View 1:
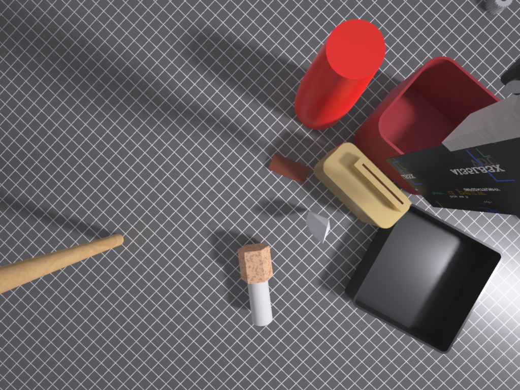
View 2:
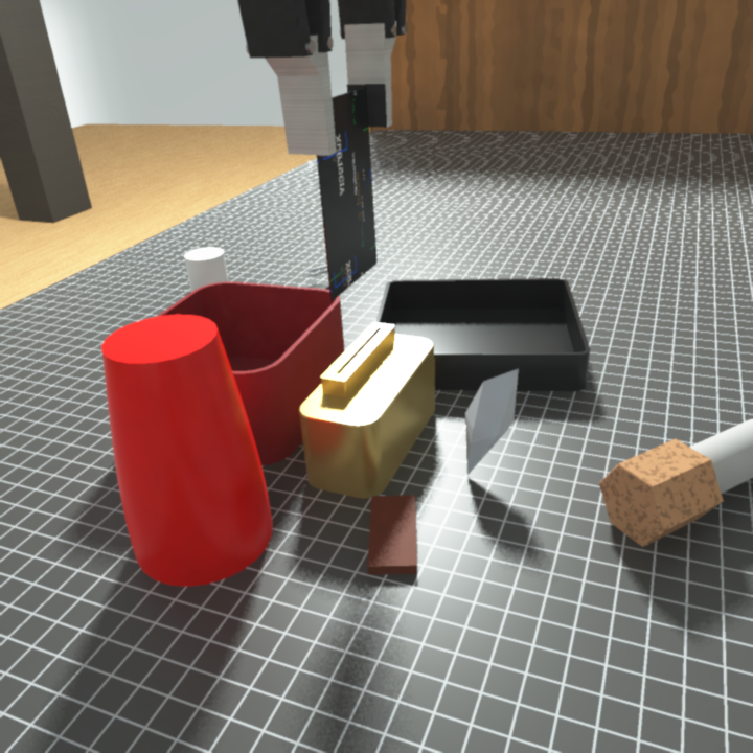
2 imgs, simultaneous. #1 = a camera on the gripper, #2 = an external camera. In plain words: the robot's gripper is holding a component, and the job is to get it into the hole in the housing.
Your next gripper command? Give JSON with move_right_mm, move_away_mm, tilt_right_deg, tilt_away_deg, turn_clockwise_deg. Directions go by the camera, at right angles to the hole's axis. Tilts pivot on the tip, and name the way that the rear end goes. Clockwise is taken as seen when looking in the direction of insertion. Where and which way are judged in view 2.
{"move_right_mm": -0.2, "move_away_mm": -0.2, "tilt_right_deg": 0, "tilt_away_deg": 0, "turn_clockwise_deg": 0}
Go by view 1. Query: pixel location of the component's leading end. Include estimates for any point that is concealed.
x=409, y=182
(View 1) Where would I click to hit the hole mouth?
x=382, y=184
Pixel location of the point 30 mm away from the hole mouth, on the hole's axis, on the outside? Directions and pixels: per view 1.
x=403, y=183
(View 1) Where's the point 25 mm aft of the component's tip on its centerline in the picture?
x=434, y=181
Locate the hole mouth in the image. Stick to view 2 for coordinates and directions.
x=360, y=349
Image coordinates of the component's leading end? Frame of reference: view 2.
x=355, y=281
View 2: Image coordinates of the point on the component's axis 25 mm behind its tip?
x=351, y=231
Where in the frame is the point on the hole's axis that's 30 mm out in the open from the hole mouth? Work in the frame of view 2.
x=356, y=295
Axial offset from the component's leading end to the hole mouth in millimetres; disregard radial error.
37.4 mm
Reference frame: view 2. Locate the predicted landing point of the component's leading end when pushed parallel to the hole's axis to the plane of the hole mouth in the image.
x=360, y=349
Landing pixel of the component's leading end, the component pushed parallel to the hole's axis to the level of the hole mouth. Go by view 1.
x=383, y=184
